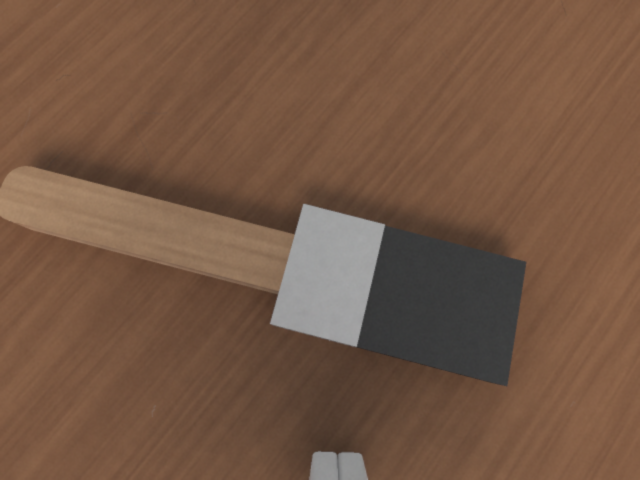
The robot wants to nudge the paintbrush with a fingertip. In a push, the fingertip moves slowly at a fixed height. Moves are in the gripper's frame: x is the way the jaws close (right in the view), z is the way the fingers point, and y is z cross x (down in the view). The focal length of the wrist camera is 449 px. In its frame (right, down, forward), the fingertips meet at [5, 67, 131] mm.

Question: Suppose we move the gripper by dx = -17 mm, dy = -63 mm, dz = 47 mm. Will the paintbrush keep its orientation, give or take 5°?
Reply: No.
